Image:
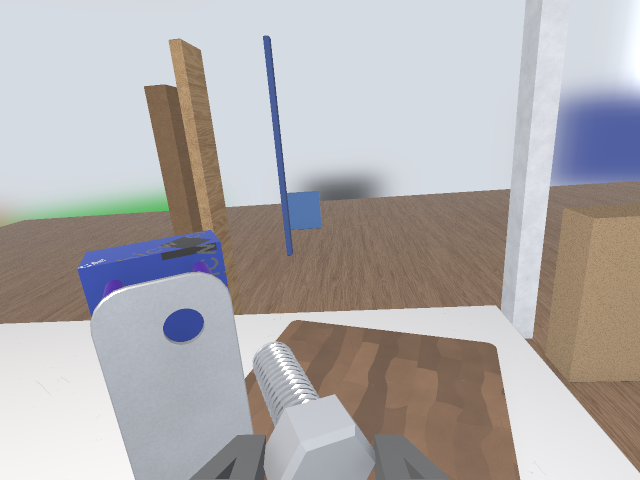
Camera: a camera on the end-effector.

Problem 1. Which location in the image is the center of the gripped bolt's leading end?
(271, 359)

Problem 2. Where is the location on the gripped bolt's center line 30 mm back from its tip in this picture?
(319, 456)

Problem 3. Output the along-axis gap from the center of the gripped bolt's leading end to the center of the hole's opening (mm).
26.1 mm

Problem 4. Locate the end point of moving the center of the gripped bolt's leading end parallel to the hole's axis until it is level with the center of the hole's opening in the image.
(244, 314)

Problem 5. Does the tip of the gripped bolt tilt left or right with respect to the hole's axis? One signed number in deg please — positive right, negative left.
3

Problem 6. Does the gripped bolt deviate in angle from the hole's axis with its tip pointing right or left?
Right

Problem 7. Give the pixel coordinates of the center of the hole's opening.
(184, 326)

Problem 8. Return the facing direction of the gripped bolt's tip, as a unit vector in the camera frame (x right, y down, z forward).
[-0.38, -0.23, 0.90]

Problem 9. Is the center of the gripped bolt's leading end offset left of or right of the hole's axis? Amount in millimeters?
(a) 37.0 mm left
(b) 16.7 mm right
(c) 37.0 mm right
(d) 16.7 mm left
b

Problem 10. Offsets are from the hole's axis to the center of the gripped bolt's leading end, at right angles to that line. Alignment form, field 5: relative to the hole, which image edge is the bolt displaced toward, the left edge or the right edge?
Right edge

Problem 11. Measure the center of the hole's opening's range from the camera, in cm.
11.1 cm

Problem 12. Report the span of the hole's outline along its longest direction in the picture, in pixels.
43 px

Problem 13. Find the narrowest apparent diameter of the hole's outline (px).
35 px
